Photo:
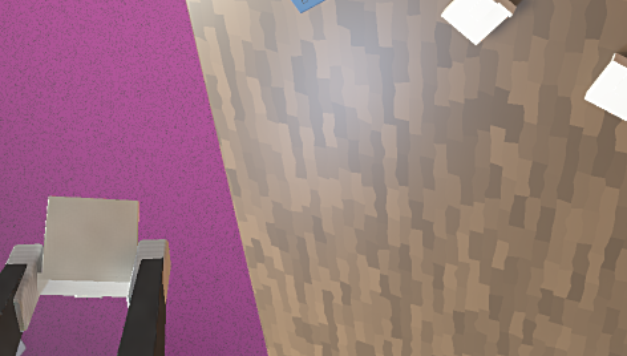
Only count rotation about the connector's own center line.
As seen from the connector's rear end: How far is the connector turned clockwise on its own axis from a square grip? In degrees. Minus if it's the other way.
12
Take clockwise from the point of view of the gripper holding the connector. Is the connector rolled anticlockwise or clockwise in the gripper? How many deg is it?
clockwise, 12 deg
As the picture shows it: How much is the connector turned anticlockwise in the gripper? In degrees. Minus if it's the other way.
-12
